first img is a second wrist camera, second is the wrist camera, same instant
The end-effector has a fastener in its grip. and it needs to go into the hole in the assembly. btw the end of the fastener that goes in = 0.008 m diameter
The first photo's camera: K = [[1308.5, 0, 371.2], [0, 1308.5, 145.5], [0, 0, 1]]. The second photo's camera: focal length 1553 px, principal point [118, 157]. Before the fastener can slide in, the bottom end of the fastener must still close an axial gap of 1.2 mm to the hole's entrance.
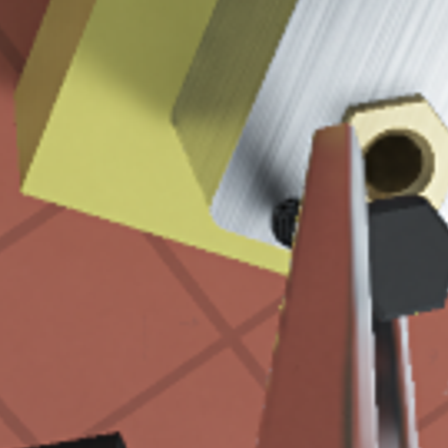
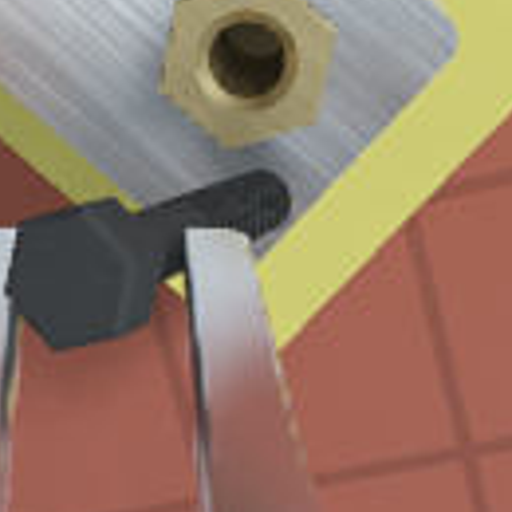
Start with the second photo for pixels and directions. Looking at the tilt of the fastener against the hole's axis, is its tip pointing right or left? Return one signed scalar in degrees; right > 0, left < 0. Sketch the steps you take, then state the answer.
Tip at [261, 200]
50 mm back along its center line: [87, 271]
If it were straight, that would be at [236, 337]
The difference has a component of 152.4 px left
At about 10.8 px/mm, that's 152.4 / 10.8 = 14.1 mm
Its back end leans asin(14.1 / 50) = 16° that way, so its tip points right
Answer: 16
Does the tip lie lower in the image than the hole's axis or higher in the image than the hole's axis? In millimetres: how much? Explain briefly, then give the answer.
Tip at [261, 200], hole at [246, 61]
Gap along the axis ≈ 1.2 mm
Pushed straight in, it lands at [262, 198]
Its miss has a component of 136.2 px down in the image
Scale that way ≈ 8.02 px/mm
Offset = 136.2 / 8.02 = 17.0 mm
Answer: lower, 17.0 mm
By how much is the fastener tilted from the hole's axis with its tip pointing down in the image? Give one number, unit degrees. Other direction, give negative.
6
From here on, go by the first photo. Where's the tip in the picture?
[296, 223]
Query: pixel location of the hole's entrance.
[395, 167]
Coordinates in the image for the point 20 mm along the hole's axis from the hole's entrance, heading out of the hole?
[437, 215]
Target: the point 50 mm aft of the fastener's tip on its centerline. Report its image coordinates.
[394, 255]
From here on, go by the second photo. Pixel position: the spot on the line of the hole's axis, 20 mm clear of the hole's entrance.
[236, 91]
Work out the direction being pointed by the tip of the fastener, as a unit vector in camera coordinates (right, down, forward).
[0.41, -0.11, 0.91]
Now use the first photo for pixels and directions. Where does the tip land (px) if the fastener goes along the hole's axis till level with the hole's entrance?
[294, 220]
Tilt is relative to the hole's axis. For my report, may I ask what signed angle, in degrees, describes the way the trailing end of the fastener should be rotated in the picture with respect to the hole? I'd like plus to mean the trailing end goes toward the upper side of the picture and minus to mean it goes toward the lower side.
-17°
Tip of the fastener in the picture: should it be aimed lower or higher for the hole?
higher
